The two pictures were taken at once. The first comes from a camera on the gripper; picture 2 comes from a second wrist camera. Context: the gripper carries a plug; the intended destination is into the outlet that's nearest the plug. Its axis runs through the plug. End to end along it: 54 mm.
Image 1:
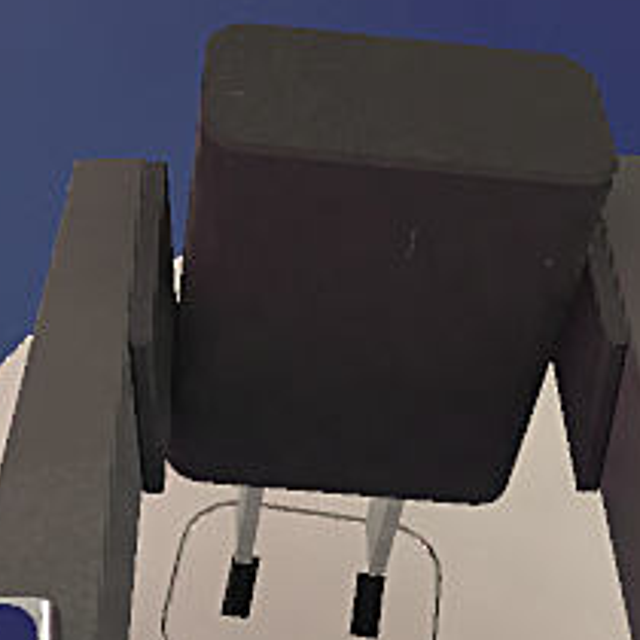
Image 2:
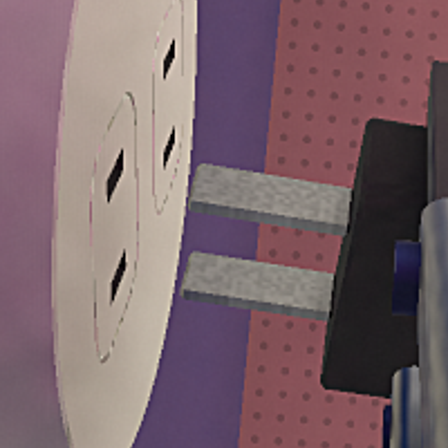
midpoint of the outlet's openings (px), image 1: (303, 595)
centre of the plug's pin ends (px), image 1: (308, 543)
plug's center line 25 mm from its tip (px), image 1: (348, 364)
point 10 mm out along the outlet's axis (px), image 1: (309, 531)
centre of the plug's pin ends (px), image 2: (188, 231)
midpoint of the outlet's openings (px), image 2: (116, 227)
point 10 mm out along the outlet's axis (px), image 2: (210, 236)
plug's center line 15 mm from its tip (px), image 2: (325, 253)
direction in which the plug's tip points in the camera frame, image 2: [-0.98, -0.16, -0.10]
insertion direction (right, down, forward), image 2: [-0.99, -0.09, -0.05]
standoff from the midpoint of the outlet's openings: 7.6 mm
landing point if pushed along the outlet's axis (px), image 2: (117, 225)
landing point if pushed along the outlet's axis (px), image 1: (304, 591)
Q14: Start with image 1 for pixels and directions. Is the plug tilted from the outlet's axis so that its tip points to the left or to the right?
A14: left
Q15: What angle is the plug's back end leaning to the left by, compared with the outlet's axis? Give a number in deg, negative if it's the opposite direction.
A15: -5
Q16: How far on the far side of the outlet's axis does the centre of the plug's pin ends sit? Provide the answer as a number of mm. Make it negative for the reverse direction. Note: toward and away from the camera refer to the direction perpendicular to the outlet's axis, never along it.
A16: 0.5
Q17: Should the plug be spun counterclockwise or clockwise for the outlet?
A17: Clockwise
